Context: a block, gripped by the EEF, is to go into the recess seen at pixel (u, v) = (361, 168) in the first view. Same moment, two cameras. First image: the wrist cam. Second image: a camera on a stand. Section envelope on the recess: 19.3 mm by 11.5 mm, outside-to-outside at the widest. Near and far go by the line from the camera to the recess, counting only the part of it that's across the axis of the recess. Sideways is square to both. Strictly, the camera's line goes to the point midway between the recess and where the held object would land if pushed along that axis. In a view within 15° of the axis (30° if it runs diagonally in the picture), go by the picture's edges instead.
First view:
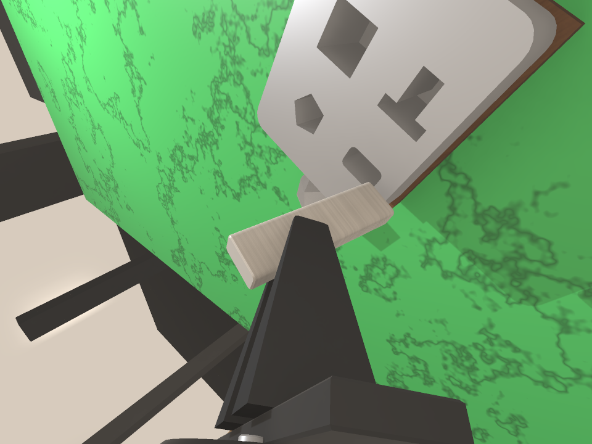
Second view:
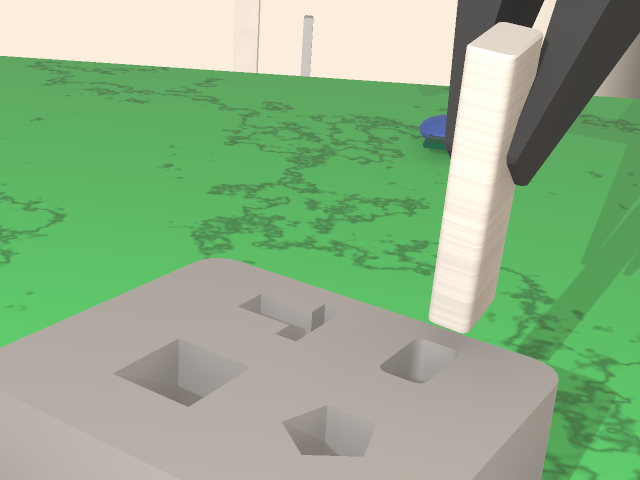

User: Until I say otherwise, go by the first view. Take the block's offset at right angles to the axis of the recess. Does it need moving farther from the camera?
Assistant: Yes.
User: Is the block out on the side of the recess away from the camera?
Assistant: No
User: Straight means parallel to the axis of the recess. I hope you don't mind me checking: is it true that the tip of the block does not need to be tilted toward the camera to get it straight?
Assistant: Yes
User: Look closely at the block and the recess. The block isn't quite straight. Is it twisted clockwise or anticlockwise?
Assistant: anticlockwise
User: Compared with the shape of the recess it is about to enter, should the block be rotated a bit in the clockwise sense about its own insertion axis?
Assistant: Yes
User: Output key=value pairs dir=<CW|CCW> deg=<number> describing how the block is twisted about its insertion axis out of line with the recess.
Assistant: dir=CCW deg=3
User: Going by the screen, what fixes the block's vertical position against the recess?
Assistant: Bring it higher
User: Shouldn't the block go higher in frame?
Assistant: Yes
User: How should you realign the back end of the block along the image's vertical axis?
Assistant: Tilt it down
